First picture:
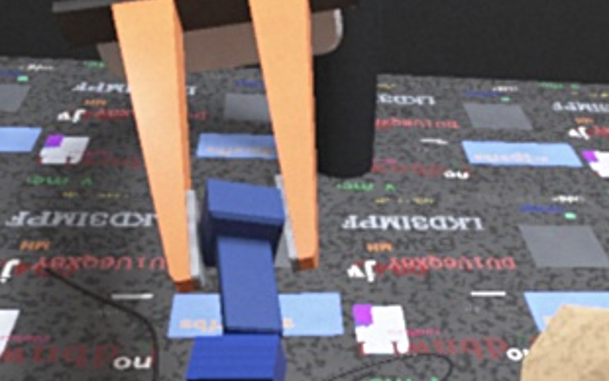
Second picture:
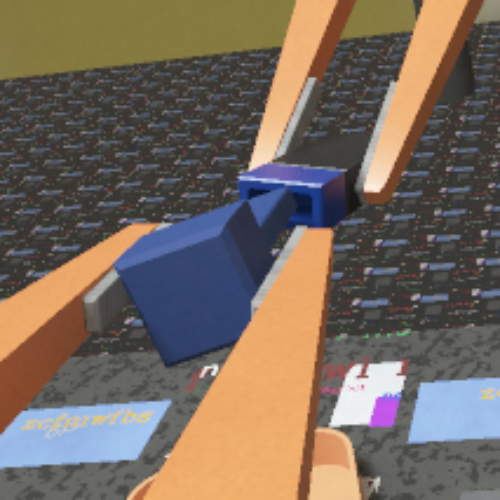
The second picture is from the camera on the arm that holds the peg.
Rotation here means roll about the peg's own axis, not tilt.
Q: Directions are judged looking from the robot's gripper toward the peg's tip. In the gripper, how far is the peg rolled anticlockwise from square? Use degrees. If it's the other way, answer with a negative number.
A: 21.7
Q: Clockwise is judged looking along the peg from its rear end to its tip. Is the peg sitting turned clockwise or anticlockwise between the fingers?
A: Anticlockwise
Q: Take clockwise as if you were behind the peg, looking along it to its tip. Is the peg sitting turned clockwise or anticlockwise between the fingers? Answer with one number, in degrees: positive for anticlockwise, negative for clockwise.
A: 21.7
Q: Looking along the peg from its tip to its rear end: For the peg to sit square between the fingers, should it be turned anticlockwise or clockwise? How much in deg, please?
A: 21.7 degrees anticlockwise
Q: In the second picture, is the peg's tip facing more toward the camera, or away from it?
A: Away
